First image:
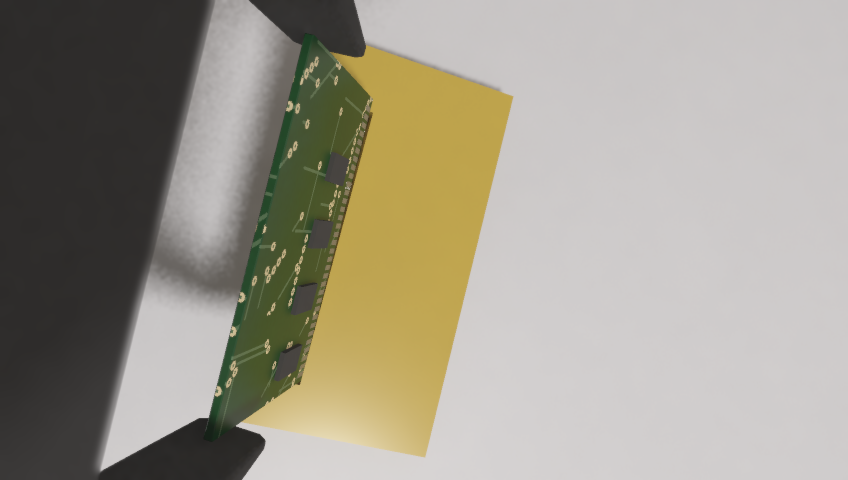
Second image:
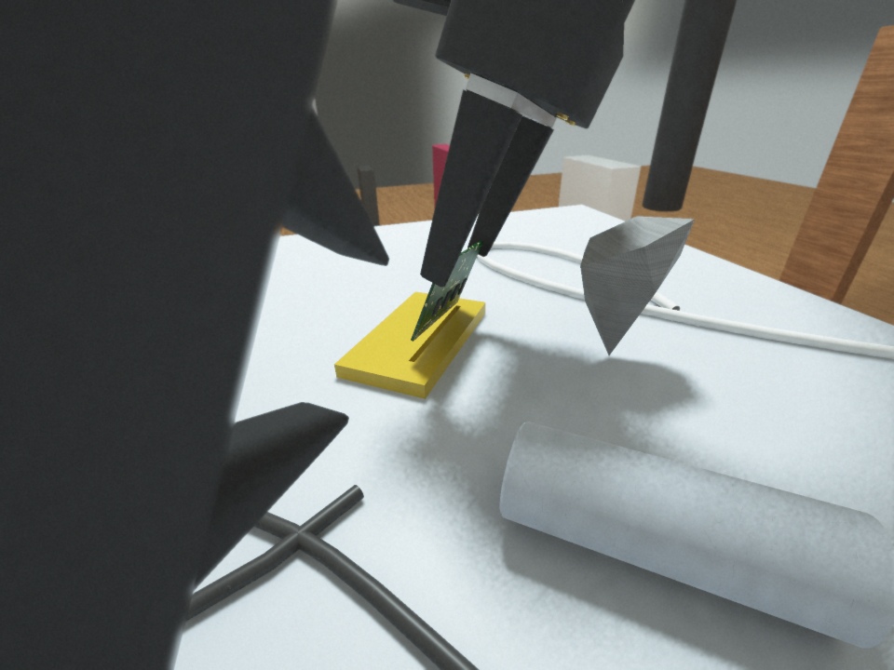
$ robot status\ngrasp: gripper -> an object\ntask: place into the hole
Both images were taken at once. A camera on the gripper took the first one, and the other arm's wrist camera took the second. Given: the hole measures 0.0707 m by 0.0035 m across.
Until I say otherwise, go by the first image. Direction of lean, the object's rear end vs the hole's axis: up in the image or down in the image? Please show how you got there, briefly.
Leading end at [333, 240]
30 mm back along its center line: [288, 239]
If it were straight, that would be at [348, 233]
The difference has a component of 6.6 px down in the image
At about 5.35 px/mm, that's 6.6 / 5.35 = 1.2 mm
Its rear end leans asin(1.2 / 30) = 2° that way, so its leading end points up in the image
=> down
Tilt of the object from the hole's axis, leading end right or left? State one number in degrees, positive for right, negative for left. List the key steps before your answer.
Leading end at [333, 240]
30 mm back along its center line: [288, 239]
If it were straight, that would be at [348, 233]
The difference has a component of 59.4 px left
At about 5.43 px/mm, that's 59.4 / 5.43 = 10.9 mm
Its rear end leans asin(10.9 / 30) = 21° that way, so its leading end points right
=> 21
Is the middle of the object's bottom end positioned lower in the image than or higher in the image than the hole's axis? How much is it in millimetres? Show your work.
Leading end at [333, 240], hole at [330, 243]
Gap along the axis ≈ 7.9 mm
Pushed straight in, it lands at [331, 241]
Its miss has a component of 2.4 px up in the image
Scale that way ≈ 4.0 px/mm
Offset = 2.4 / 4.0 = 0.6 mm
=> 0.6 mm higher
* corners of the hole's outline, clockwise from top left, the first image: [360, 108], [373, 112], [299, 385], [285, 382]
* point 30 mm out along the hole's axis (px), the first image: [343, 238]
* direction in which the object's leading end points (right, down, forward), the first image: [0.13, 0.00, 0.99]
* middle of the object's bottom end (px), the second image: [436, 319]
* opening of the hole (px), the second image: [437, 330]
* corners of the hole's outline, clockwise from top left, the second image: [456, 305], [461, 306], [414, 362], [408, 360]
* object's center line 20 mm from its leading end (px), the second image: [448, 289]
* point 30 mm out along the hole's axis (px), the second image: [435, 283]
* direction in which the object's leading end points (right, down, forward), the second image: [-0.35, 0.81, 0.48]
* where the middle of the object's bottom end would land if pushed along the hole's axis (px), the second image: [437, 331]
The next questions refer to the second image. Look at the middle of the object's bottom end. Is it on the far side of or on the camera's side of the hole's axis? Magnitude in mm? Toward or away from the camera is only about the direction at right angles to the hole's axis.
0.6 mm to the camera's side
